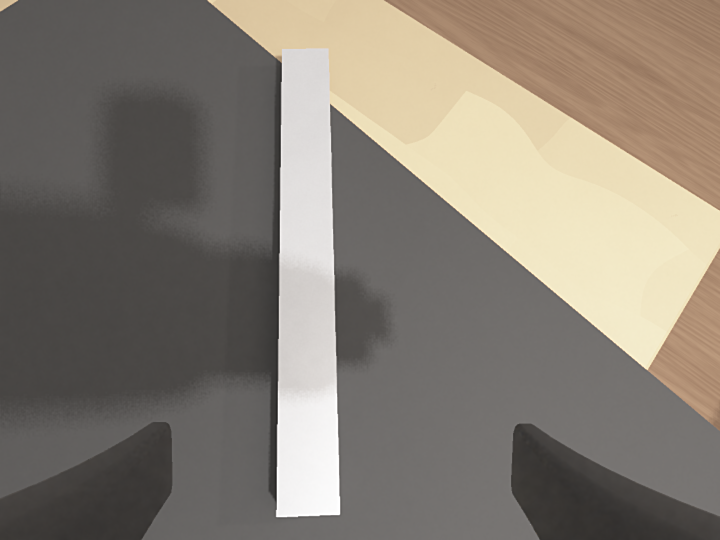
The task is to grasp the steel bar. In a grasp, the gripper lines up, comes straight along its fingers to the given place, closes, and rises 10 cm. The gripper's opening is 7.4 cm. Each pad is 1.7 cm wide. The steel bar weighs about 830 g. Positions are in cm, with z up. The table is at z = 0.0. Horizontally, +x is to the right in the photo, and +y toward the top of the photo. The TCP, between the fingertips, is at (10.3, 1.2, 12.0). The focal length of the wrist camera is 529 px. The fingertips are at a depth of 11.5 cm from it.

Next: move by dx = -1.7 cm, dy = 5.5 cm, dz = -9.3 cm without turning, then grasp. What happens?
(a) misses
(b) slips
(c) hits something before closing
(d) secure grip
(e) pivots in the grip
a

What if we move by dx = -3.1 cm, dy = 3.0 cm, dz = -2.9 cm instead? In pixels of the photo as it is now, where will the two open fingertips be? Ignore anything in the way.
(105, 347) and (364, 349)

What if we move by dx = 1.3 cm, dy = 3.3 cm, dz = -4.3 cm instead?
(269, 345) and (503, 347)
